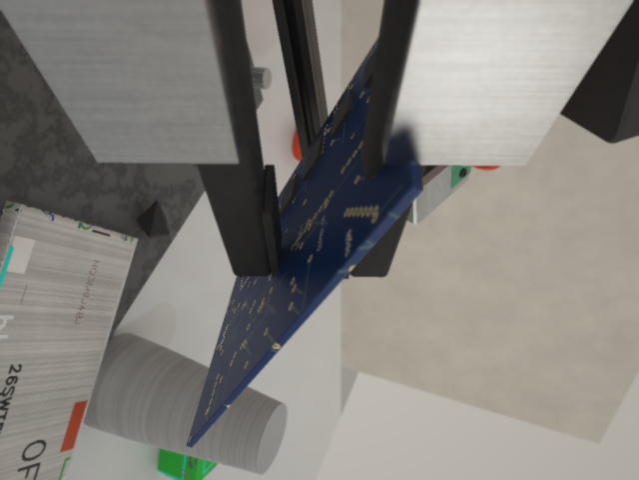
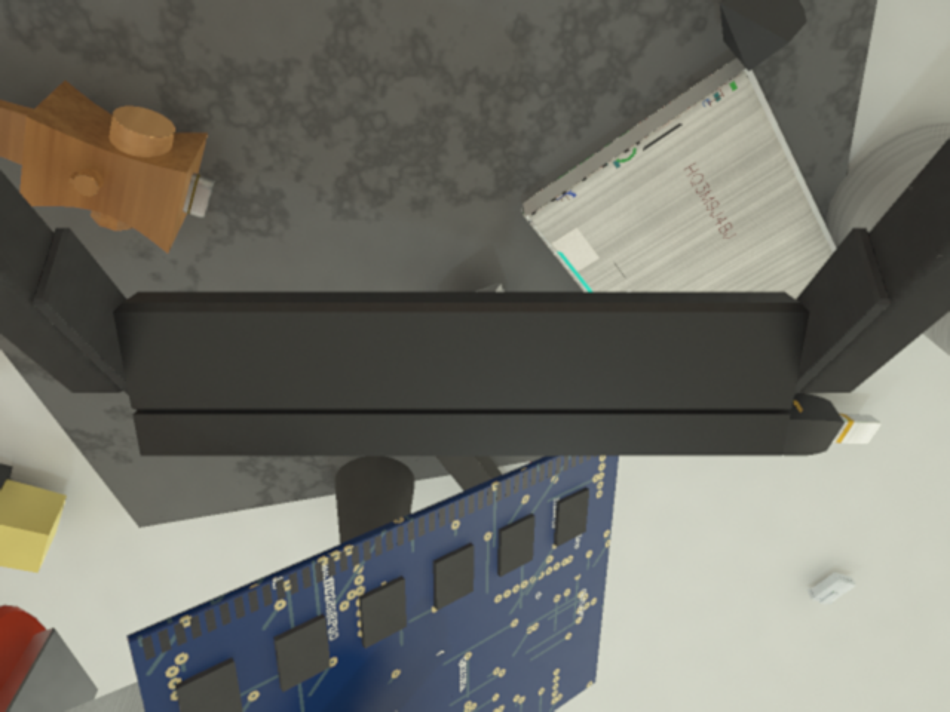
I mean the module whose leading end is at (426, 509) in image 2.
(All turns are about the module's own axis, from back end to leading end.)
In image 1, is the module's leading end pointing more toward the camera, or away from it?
Away
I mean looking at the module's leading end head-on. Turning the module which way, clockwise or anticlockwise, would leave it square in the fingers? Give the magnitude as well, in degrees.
28 degrees clockwise
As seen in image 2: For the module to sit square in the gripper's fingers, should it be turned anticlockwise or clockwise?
Clockwise
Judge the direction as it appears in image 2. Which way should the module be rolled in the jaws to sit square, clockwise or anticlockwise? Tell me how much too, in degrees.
28 degrees clockwise
